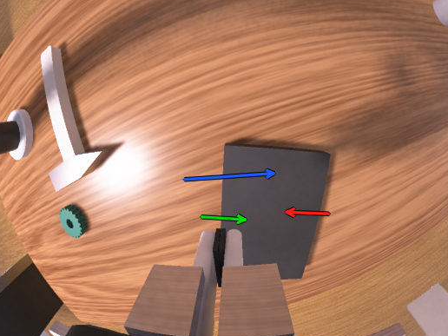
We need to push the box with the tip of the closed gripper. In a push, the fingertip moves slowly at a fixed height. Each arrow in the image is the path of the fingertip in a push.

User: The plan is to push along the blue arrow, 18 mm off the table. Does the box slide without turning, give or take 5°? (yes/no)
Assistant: no
